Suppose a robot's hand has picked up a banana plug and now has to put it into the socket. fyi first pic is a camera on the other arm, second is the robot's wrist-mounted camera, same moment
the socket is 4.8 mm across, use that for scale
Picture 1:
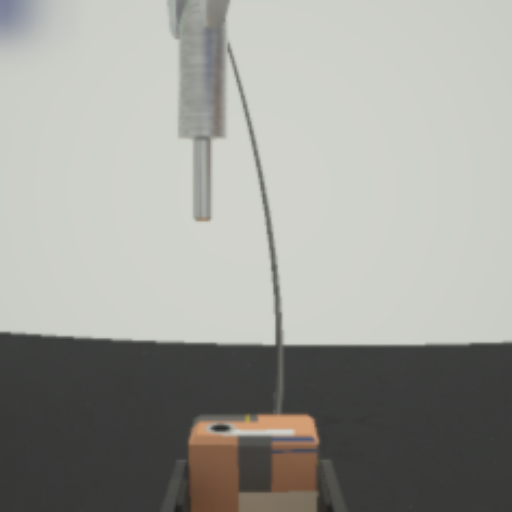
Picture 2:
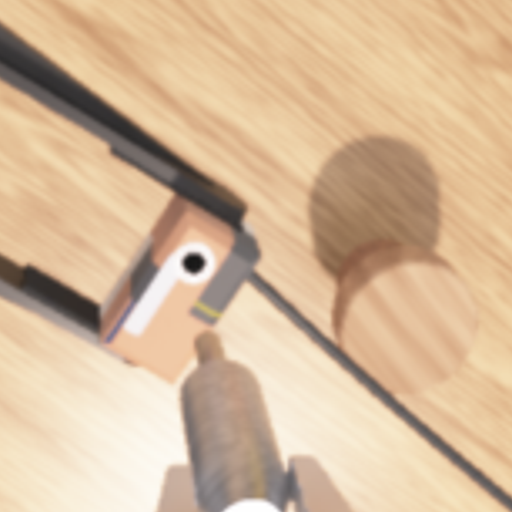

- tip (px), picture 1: [202, 220]
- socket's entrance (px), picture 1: [220, 428]
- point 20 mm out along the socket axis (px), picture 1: [219, 346]
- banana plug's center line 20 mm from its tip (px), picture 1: [202, 128]
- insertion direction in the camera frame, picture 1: [0.00, 1.00, 0.03]
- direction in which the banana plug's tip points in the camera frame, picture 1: [0.00, 1.00, 0.00]
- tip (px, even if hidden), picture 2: [207, 342]
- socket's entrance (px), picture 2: [193, 263]
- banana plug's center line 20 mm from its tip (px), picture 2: [221, 404]
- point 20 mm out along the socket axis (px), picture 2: [200, 301]
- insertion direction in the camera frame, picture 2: [0.04, -0.25, 0.97]
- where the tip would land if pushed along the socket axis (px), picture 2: [190, 238]
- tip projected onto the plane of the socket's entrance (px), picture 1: [205, 432]
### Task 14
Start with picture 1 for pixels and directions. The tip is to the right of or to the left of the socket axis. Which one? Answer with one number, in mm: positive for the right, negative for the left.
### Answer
-3.6
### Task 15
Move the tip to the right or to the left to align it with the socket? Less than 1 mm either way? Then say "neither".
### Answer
right
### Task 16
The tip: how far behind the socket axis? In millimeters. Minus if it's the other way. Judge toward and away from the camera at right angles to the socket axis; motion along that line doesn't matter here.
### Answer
-2.7
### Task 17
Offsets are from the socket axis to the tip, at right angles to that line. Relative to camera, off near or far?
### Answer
Near
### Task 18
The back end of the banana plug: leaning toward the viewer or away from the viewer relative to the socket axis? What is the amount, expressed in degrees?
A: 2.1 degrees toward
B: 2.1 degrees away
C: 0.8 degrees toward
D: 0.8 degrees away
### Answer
B
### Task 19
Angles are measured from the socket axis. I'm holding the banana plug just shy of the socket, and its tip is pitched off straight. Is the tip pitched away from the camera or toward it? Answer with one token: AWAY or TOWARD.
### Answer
TOWARD
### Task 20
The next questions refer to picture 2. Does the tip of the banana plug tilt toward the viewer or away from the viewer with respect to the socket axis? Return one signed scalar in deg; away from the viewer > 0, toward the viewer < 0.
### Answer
-1.4
